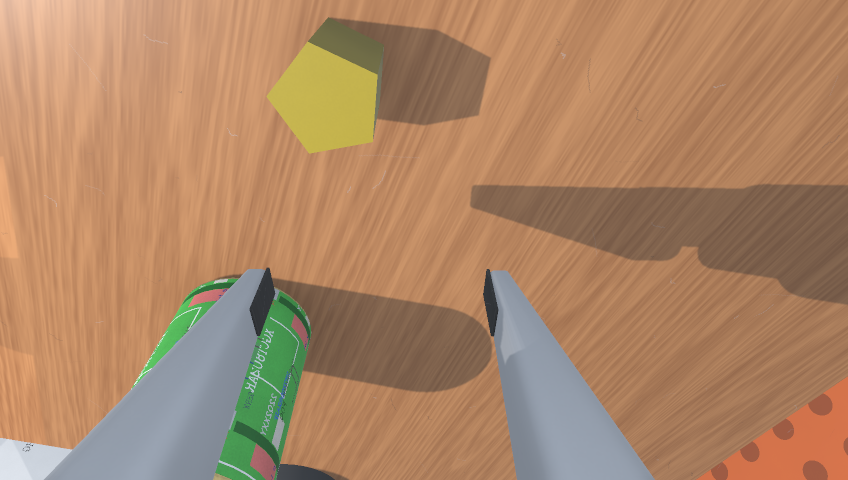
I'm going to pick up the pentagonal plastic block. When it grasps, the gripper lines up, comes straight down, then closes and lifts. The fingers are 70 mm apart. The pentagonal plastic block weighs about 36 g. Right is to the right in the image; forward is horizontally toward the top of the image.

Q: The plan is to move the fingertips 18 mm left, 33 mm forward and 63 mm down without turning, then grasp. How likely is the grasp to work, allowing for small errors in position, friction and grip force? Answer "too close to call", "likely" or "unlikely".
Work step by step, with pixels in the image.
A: Open fingertips: (251, 114) and (427, 117)
Their height above the table: 16 mm
Way in: clear.
The fingers overlap it by 26 mm from their tips.
Width at the pads: 28 mm
Once gripped, the pads press on it about 20° from head-on.
Weight: about 36 g
Center of mass: (335, 85), 14 mm horizontally from the middle of where it's gripped
The pads can hold that.
Answer: likely
